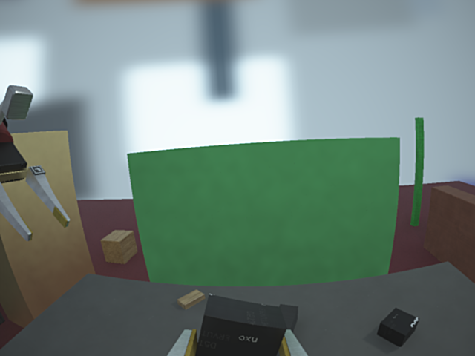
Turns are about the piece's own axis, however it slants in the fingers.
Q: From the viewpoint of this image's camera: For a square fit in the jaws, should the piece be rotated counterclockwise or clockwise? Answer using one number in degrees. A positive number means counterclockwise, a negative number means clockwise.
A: +13

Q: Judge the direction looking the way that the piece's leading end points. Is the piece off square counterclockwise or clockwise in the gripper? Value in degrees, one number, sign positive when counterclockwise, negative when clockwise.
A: -13

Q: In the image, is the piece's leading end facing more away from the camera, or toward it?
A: away

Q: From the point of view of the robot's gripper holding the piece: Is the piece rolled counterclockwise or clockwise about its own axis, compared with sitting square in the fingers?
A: clockwise

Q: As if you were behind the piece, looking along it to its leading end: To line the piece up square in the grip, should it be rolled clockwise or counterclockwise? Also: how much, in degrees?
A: counterclockwise, 13 degrees
